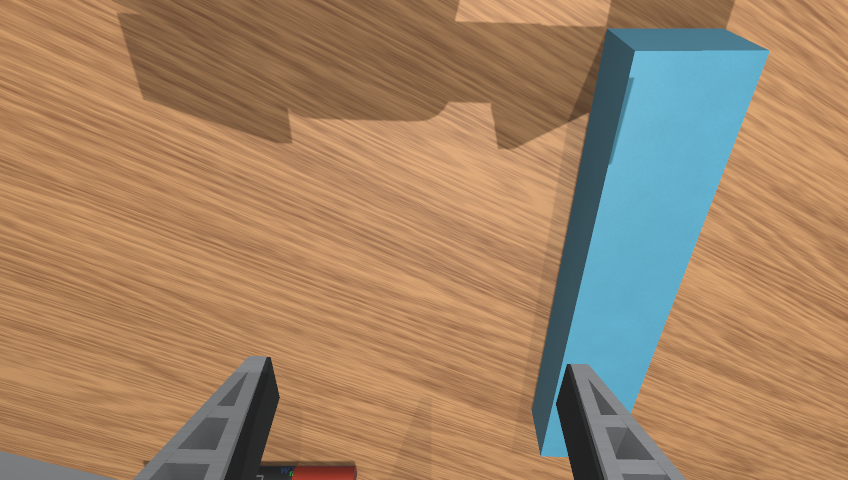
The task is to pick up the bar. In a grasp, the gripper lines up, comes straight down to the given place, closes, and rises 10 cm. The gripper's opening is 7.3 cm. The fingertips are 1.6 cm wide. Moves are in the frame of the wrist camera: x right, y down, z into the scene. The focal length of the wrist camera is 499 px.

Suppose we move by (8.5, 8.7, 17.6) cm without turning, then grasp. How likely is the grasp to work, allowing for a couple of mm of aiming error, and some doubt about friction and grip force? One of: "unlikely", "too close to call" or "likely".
unlikely
